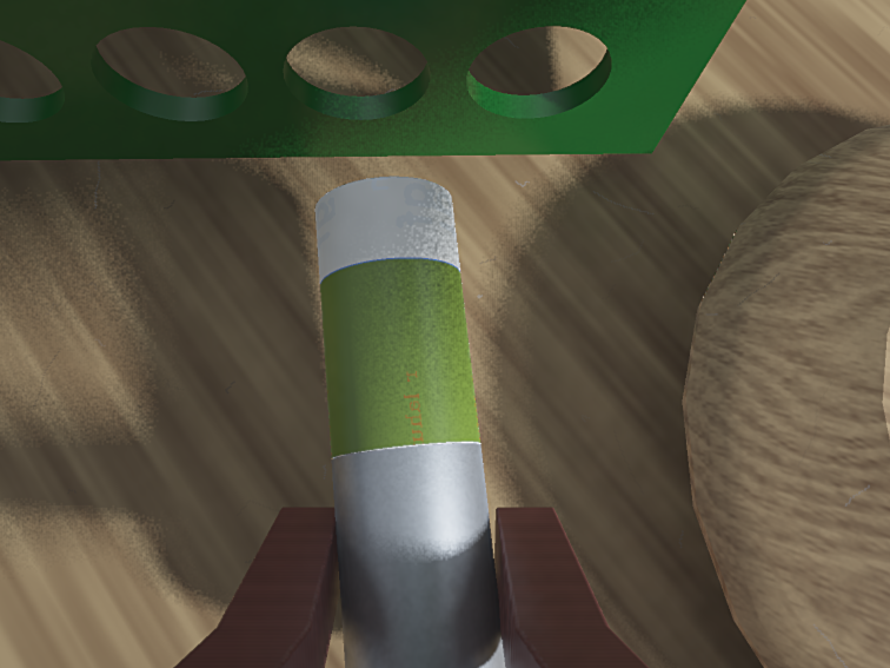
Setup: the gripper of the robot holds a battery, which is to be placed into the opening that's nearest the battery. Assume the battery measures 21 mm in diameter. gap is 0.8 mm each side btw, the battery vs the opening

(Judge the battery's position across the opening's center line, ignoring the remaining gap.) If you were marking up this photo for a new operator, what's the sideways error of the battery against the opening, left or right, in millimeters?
Right, 3.8 mm

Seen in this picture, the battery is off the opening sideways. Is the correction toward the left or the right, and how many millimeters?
Toward the left, 3.8 mm

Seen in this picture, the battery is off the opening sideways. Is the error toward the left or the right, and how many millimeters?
Toward the right, 3.8 mm

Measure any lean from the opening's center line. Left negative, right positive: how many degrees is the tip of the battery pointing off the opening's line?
-4.0°

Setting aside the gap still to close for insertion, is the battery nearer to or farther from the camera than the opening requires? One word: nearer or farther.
farther

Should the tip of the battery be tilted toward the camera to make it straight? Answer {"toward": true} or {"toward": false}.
{"toward": false}

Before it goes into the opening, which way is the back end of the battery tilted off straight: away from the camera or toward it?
The back end is tilted 3.8° away from the camera.
